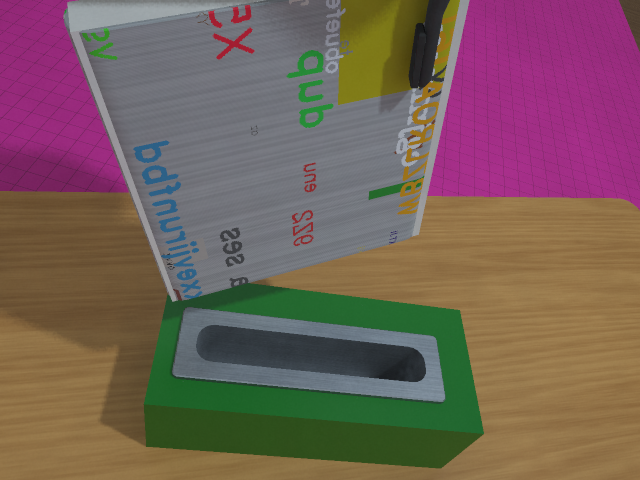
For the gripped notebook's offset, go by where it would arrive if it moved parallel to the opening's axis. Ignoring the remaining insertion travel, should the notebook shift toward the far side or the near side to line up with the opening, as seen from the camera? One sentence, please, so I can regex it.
It should shift toward the near side.
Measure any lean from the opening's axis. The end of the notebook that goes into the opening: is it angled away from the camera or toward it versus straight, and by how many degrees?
Away from the camera, 4°
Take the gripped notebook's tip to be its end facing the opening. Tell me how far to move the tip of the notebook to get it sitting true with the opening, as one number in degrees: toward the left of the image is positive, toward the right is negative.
12°
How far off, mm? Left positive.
19.1 mm
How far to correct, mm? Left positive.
-19.1 mm
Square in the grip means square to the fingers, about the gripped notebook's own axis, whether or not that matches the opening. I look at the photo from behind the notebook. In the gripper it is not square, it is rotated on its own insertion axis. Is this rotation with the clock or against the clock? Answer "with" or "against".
against
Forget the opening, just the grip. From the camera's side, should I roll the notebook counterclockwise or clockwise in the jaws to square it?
clockwise
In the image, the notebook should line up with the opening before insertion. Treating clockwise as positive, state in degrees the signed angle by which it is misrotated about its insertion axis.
-19°
